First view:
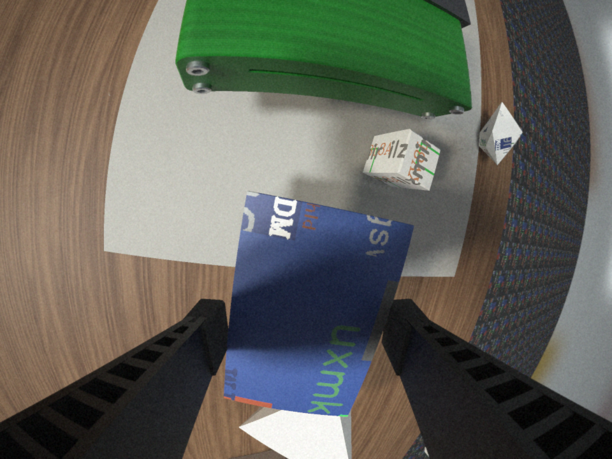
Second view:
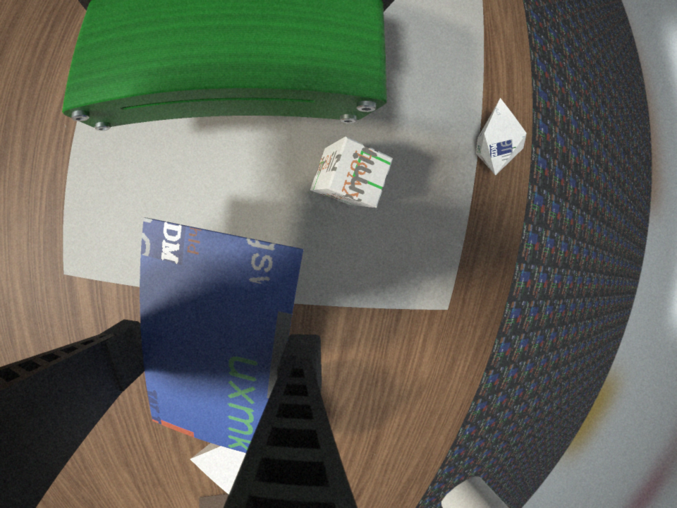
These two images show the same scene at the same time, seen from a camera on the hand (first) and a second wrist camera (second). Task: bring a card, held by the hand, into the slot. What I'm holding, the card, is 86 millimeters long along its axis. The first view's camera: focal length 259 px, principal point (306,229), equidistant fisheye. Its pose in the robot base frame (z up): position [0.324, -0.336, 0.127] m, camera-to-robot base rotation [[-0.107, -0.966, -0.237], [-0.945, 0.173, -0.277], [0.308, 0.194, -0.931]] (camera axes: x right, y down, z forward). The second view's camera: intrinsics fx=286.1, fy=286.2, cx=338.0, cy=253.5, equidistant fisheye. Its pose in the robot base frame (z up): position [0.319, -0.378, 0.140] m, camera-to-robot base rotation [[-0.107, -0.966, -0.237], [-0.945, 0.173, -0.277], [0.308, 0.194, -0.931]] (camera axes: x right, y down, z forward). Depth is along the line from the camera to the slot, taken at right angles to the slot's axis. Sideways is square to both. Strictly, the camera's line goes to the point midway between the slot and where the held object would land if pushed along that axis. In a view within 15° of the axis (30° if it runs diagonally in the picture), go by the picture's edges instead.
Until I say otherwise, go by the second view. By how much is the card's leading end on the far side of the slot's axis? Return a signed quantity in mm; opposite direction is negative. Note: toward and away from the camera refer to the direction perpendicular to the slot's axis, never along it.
8.3
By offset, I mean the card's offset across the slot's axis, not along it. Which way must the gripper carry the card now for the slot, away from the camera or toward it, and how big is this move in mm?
Toward the camera, 8.3 mm.
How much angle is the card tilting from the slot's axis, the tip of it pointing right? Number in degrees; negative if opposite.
11.0
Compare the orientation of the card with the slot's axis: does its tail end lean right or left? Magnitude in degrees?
11.0° left
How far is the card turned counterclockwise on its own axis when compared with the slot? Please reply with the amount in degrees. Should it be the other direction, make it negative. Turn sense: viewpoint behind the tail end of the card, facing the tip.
18.0
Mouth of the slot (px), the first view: (349,82)
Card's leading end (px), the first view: (334,207)
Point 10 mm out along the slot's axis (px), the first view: (349,115)
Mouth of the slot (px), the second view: (214,99)
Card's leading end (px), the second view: (214,231)
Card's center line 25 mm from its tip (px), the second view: (207,310)
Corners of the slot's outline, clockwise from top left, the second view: (124,107), (311,100), (309,102), (125,108)
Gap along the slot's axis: 36.6 mm
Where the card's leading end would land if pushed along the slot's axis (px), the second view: (215,108)
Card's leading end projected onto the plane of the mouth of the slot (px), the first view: (335,90)
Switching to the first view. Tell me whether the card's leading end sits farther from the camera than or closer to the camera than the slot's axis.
Farther
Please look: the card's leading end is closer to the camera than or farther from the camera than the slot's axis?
Farther
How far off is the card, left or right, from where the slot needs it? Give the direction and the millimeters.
4.0 mm left
